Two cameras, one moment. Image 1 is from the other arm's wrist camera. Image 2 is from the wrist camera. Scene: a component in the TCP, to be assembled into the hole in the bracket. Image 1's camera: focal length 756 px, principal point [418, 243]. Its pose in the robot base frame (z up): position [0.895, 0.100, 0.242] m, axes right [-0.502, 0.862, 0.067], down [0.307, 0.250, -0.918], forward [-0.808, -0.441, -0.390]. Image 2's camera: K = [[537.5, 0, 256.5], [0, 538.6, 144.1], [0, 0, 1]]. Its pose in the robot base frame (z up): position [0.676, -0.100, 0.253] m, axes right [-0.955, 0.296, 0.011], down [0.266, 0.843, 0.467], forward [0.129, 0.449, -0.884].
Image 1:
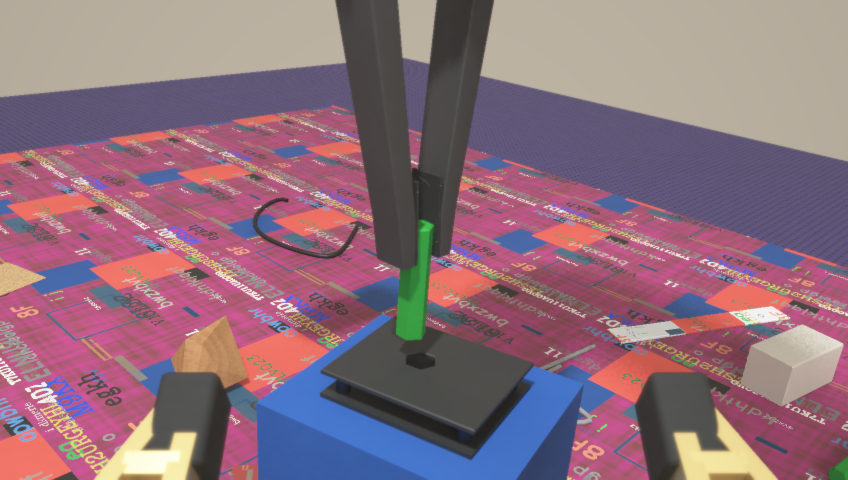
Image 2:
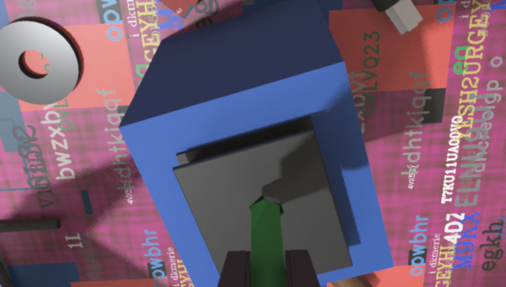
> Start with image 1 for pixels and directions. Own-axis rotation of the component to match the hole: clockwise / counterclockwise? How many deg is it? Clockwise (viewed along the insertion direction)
Counterclockwise, 16°
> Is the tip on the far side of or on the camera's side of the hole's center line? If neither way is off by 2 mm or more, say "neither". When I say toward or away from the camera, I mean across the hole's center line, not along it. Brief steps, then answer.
Image 1: tip at [410, 334], hole at [420, 360]
Image 2: tip at [265, 211], hole at [267, 209]
Let g be the gap along the axis, d the offset away from image 1's camera, and s the offset to the right in image 1
s ≈ -4.0 mm
In image 1 it looks 8.2 mm out along the axis: 0.85 g + 0.53 d = 8.2
In image 2 it looks 0.4 mm out along the axis: 0.57 g - 0.56 d + 0.6 s = 0.4
Solving: g = 7.8 mm, d = 2.9 mm
Answer: Far side
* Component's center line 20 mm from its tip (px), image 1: [414, 280]
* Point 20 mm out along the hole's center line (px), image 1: [424, 307]
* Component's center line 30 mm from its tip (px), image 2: [268, 277]
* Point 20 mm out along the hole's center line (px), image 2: [268, 248]
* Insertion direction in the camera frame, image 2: [-0.01, -0.47, 0.88]
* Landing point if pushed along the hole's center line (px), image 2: [264, 197]
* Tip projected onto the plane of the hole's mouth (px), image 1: [409, 354]
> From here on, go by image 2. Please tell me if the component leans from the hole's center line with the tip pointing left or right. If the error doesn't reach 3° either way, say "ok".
ok
